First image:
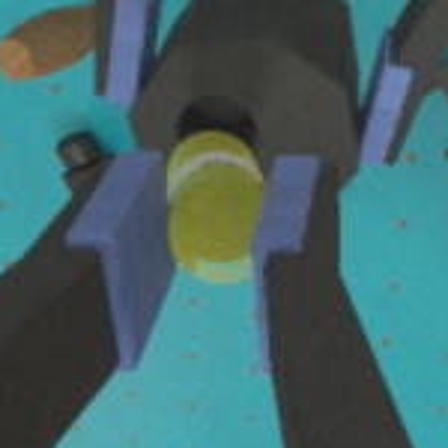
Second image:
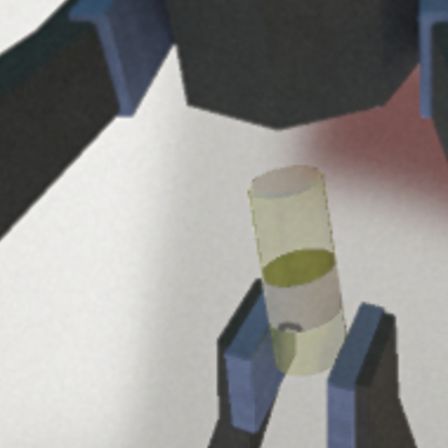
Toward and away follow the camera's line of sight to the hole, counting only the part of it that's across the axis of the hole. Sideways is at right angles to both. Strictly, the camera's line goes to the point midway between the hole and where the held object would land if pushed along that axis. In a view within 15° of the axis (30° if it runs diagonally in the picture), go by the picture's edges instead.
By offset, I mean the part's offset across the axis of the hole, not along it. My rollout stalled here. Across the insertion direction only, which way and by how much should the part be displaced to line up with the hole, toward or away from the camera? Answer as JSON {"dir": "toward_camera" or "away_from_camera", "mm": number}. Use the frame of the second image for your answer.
{"dir": "away_from_camera", "mm": 6.0}
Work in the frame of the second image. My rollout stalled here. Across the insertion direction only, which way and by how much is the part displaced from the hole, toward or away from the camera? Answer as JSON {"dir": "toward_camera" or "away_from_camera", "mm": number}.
{"dir": "toward_camera", "mm": 6.0}
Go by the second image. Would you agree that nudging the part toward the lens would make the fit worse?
Yes
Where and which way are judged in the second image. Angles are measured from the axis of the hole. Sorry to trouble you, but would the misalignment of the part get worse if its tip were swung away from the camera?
Yes
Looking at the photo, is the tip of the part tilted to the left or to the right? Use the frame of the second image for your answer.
To the left.
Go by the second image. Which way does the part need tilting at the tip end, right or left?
Right
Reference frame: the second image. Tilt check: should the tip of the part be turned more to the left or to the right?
right
